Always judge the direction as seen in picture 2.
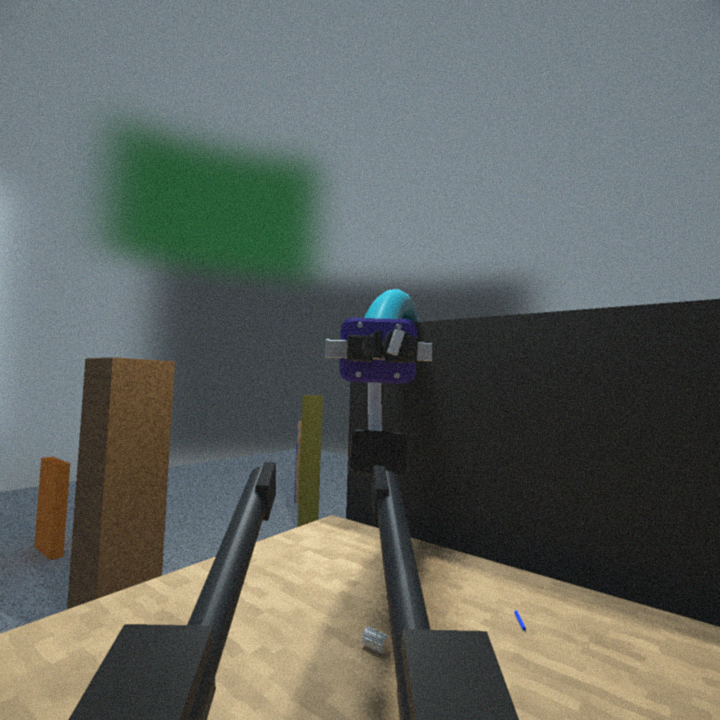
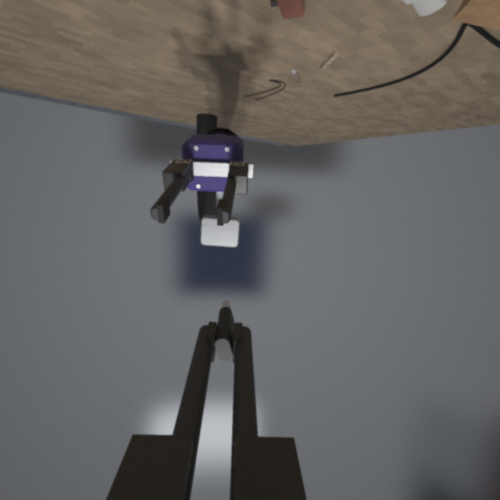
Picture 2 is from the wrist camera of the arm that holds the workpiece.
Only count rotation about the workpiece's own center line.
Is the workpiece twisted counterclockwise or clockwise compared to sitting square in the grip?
counterclockwise
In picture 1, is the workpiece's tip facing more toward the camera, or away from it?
toward
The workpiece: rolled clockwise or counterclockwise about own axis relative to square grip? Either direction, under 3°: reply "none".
counterclockwise
